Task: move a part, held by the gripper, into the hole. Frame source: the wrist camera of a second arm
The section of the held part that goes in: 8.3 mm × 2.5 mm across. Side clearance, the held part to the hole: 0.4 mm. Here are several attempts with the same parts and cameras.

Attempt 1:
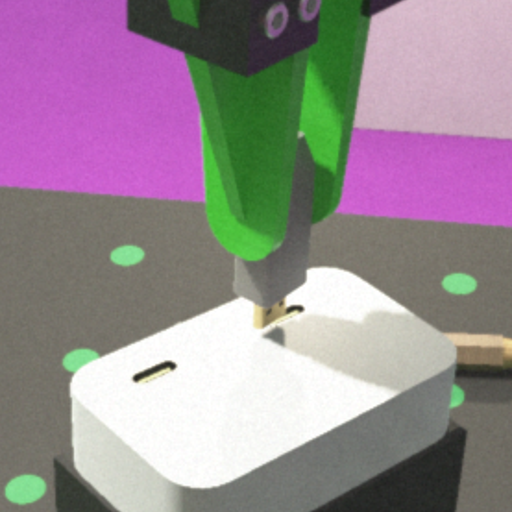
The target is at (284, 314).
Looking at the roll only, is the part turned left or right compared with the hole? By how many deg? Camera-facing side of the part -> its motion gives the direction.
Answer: Right, 11°

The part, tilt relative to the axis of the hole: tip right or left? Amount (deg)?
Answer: 0°
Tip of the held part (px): (269, 320)
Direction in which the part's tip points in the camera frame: [-0.06, 0.84, 0.54]

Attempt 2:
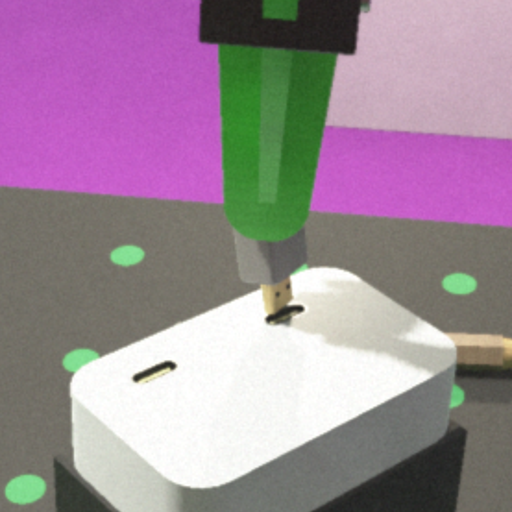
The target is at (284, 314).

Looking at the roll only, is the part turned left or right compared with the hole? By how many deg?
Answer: Right, 19°

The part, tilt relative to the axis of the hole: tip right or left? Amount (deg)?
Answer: Right, 10°
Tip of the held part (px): (279, 305)
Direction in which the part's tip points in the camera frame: [0.11, 0.92, 0.38]

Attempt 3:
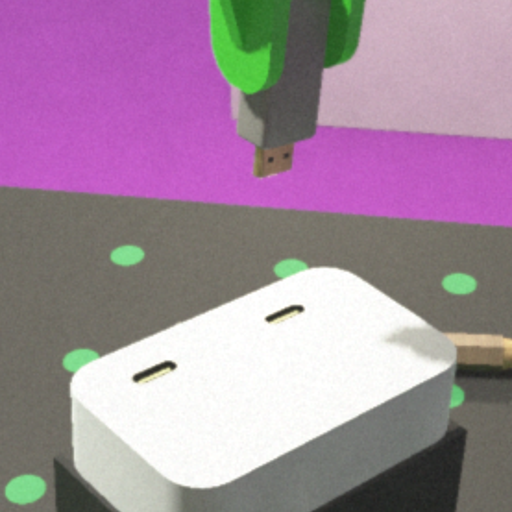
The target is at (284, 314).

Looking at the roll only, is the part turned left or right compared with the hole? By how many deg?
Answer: 0°

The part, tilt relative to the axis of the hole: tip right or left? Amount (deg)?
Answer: Left, 3°
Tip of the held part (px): (272, 172)
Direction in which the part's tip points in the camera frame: [-0.11, 0.87, 0.47]

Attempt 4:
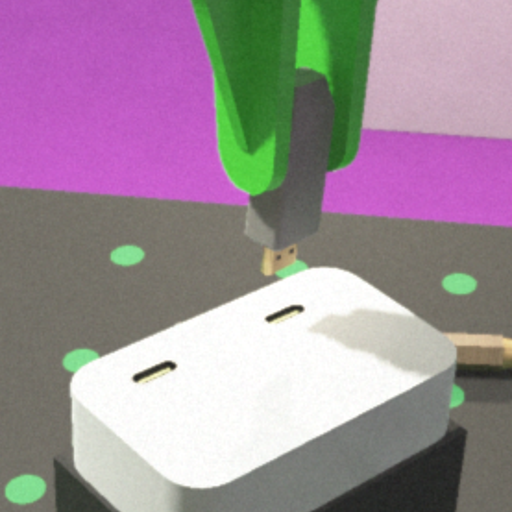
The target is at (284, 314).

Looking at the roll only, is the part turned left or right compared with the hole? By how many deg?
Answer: Right, 9°

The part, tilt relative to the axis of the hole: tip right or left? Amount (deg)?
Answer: Left, 3°
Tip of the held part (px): (278, 267)
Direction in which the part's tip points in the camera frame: [-0.11, 0.86, 0.50]

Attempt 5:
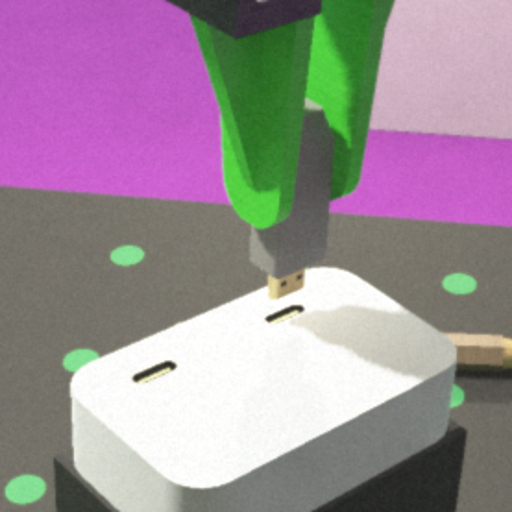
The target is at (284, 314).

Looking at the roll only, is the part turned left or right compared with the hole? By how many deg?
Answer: 0°

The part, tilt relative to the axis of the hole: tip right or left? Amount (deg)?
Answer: 0°
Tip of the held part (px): (286, 292)
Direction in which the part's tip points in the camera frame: [-0.06, 0.84, 0.54]

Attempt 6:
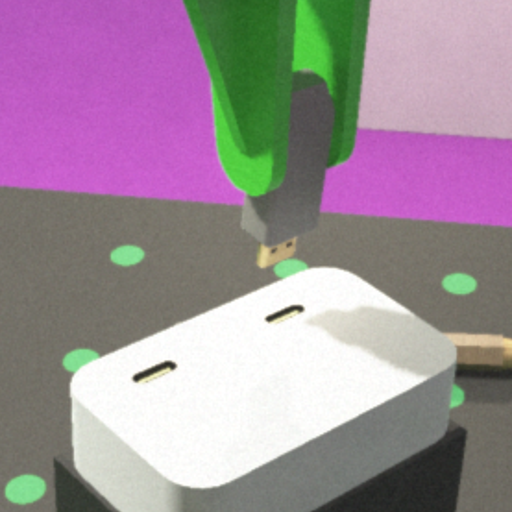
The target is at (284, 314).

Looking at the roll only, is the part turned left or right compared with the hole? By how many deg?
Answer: 0°

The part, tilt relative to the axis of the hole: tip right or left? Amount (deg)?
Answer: Left, 4°
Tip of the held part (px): (275, 258)
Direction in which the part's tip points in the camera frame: [-0.13, 0.79, 0.60]

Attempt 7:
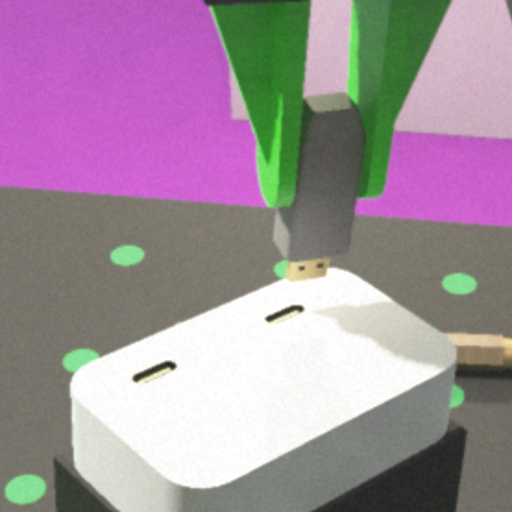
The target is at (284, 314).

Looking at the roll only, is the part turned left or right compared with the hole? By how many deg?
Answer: Left, 19°

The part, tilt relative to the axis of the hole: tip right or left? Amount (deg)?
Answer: Left, 3°
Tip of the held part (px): (306, 277)
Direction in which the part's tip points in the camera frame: [-0.11, 0.80, 0.59]

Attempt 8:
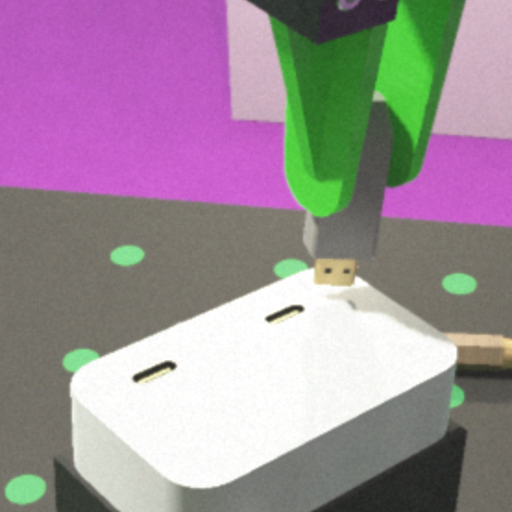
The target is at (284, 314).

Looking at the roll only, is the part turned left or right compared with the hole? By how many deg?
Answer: Left, 28°

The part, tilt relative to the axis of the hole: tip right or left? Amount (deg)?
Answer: Left, 4°
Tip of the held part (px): (333, 283)
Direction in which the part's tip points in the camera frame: [-0.13, 0.90, 0.42]
